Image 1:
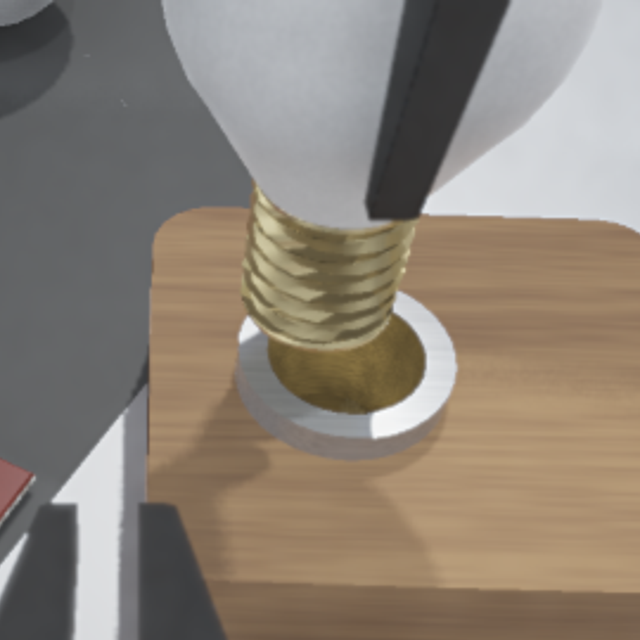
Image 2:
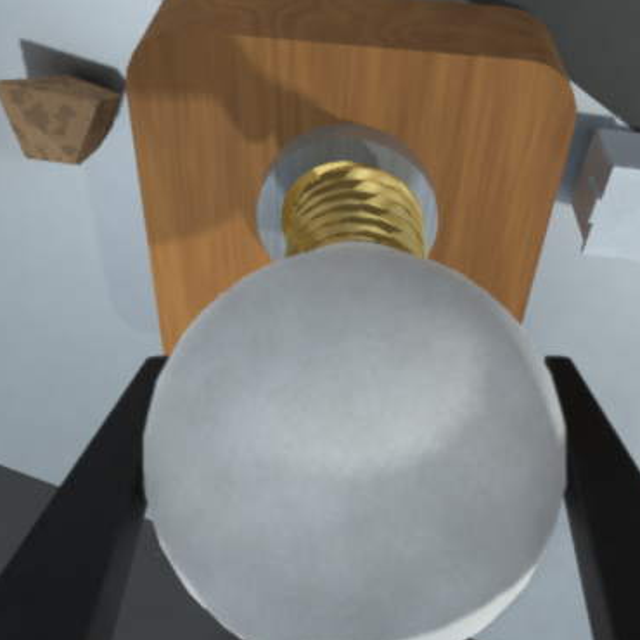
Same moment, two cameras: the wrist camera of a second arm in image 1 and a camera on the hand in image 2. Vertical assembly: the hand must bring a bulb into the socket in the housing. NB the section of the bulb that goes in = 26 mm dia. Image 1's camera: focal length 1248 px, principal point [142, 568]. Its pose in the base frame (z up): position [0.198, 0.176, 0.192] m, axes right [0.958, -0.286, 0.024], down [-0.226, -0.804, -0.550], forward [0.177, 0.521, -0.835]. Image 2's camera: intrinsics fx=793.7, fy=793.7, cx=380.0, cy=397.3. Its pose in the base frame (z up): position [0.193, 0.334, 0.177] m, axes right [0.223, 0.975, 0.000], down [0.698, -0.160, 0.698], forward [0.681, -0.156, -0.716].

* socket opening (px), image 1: [347, 353]
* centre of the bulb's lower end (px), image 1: [316, 301]
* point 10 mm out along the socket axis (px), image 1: [356, 311]
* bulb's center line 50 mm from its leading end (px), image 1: [368, 20]
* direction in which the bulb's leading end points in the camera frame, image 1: [-0.02, 0.57, 0.82]
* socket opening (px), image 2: [347, 223]
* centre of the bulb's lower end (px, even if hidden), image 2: [356, 223]
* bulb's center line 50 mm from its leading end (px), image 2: [356, 407]
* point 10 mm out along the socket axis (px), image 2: [346, 250]
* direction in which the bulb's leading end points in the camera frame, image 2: [-0.02, -0.70, 0.72]
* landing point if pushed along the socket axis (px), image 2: [357, 195]
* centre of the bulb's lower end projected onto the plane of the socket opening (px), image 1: [307, 345]
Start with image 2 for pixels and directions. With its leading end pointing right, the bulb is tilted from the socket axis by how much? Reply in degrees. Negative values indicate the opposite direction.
-1
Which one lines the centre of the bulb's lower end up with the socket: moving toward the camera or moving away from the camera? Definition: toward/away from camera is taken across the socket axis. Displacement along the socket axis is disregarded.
away
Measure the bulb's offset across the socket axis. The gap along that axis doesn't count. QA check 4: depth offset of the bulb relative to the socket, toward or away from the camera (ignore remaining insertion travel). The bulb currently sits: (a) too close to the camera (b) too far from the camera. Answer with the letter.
a
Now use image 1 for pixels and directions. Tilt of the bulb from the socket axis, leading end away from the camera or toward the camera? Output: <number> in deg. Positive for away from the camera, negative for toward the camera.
-1
